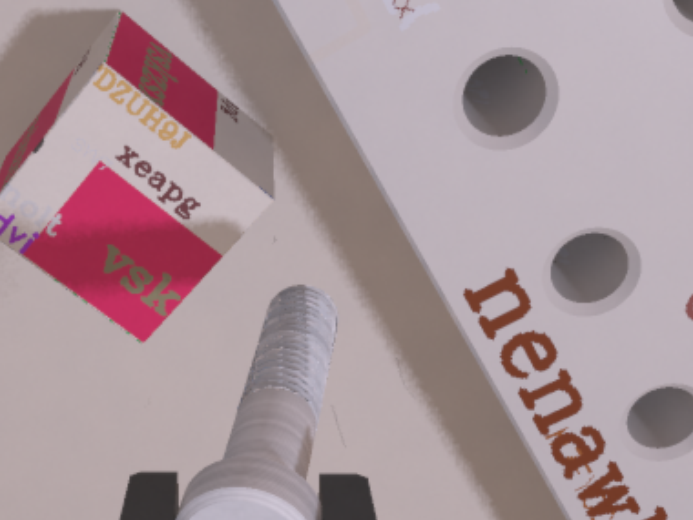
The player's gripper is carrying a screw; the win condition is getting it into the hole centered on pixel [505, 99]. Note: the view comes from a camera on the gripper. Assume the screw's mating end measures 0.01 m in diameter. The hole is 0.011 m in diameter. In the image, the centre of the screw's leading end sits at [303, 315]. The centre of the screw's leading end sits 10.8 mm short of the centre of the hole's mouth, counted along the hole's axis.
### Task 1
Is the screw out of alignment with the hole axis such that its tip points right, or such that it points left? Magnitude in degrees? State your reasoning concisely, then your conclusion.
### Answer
Tip at [303, 315]
30 mm back along its center line: [273, 431]
If it were straight, that would be at [310, 432]
The difference has a component of 35.3 px left
At about 8.45 px/mm, that's 35.3 / 8.45 = 4.2 mm
Its back end leans asin(4.2 / 30) = 8° that way, so its tip points right
Final answer: 8 deg right
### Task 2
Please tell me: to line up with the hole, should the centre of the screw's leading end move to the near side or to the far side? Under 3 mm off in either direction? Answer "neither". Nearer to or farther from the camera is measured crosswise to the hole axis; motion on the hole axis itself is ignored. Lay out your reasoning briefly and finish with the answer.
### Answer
Tip at [303, 315], hole at [505, 99]
Gap along the axis ≈ 10.8 mm
Pushed straight in, it lands at [301, 281]
Its miss has a component of 123.2 px to the far side
Scale that way ≈ 6.8 px/mm
Offset = 123.2 / 6.8 = 18.1 mm
Final answer: near side
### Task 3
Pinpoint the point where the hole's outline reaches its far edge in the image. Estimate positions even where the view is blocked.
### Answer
[512, 138]
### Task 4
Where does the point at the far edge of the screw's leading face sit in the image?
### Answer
[311, 346]
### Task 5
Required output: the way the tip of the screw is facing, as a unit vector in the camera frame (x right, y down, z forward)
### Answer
[0.17, -0.55, 0.82]
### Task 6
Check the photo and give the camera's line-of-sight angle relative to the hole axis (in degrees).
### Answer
21
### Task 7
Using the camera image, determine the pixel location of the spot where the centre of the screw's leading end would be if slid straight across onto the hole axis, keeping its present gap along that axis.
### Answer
[519, 128]
